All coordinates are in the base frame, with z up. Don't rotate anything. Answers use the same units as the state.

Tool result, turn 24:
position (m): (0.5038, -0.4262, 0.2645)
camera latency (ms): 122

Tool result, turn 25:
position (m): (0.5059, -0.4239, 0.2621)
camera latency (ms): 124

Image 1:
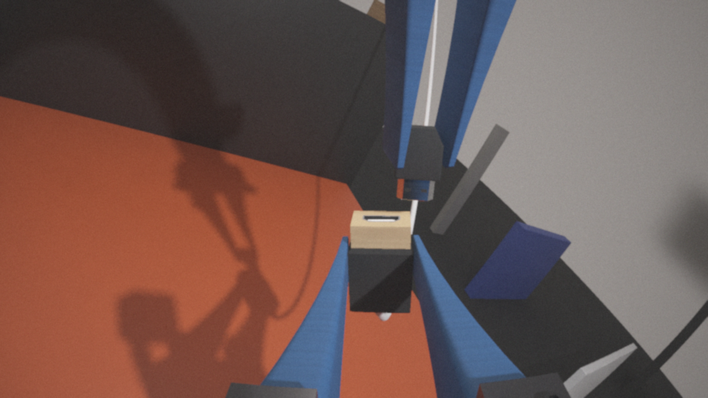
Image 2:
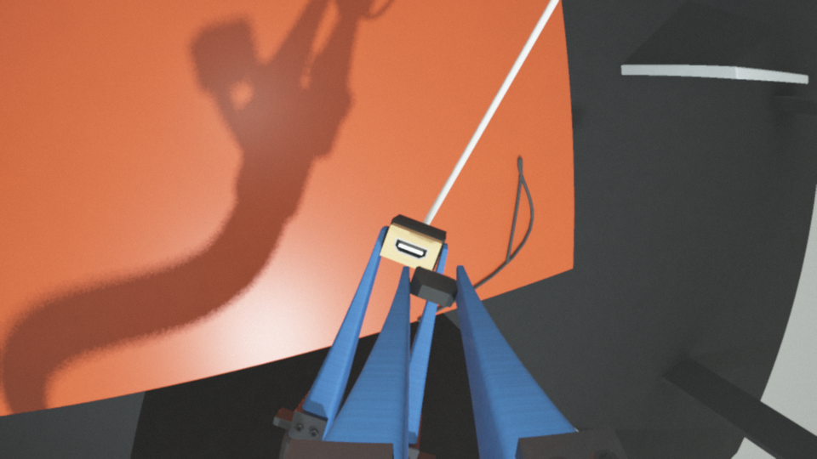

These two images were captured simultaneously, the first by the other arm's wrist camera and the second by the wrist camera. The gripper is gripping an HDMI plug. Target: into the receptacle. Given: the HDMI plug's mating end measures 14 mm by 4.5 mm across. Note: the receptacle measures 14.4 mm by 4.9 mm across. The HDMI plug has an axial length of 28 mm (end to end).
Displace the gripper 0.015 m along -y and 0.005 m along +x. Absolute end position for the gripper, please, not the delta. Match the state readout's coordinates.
(0.5109, -0.4389, 0.2621)
